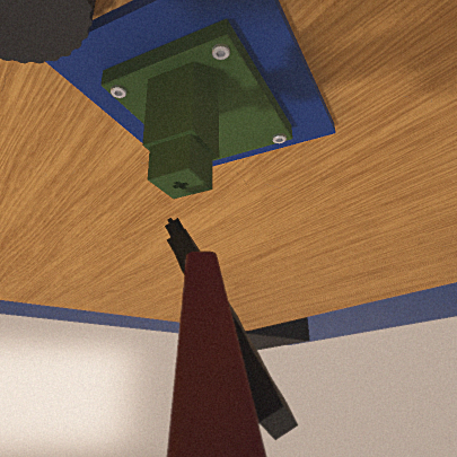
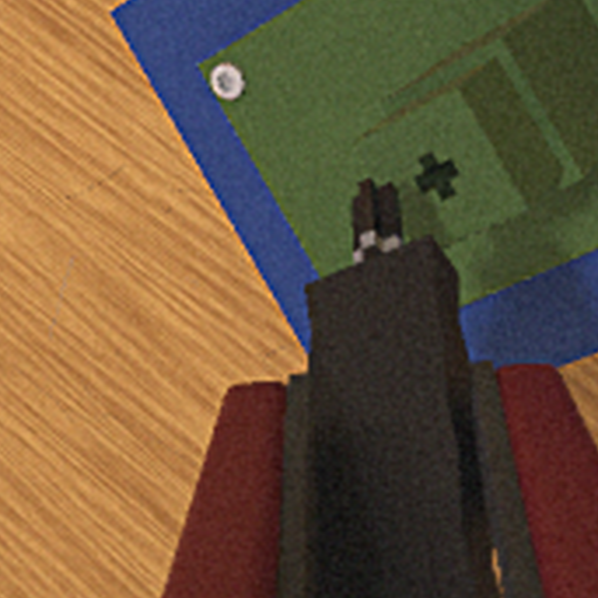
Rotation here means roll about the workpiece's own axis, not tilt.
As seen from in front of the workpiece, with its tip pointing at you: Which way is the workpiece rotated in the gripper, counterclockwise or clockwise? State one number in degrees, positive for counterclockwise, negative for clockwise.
-24.2
